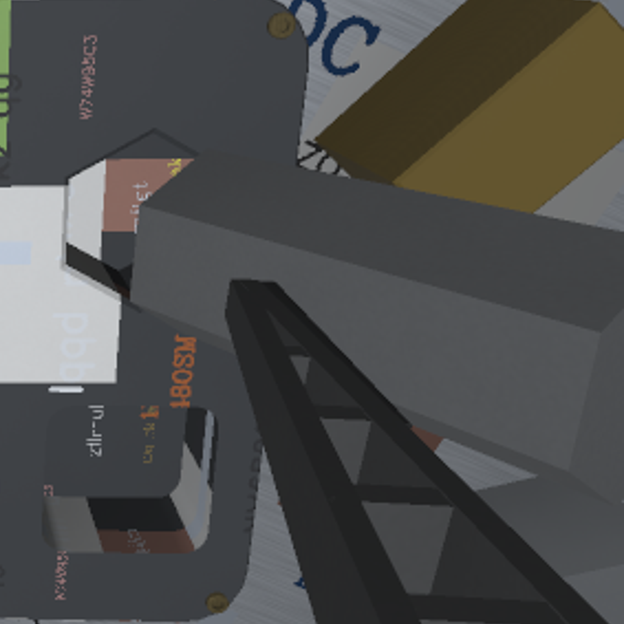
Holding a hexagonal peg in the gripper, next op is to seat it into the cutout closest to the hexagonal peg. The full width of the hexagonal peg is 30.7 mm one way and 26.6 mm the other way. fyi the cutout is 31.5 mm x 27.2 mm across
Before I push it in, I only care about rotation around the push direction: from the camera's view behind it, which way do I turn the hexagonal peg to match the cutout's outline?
Counterclockwise
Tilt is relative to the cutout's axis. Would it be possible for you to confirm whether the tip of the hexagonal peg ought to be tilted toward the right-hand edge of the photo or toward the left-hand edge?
It ought to be tilted toward the right-hand edge.
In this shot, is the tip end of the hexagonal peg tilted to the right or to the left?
It's tilted to the left.
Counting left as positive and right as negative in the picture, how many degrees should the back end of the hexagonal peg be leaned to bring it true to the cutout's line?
33°
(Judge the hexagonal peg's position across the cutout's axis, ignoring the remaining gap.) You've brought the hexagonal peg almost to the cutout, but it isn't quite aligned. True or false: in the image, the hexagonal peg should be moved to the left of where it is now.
True
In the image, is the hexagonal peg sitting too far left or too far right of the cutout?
Right
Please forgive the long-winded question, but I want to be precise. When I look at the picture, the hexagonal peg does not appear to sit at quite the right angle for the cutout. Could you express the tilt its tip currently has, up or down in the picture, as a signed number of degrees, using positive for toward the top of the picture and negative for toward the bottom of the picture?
-2°
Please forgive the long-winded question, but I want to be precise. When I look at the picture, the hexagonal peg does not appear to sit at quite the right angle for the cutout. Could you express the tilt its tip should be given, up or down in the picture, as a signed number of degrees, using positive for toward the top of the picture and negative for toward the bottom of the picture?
+2°
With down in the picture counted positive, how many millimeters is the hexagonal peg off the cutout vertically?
-1.1 mm
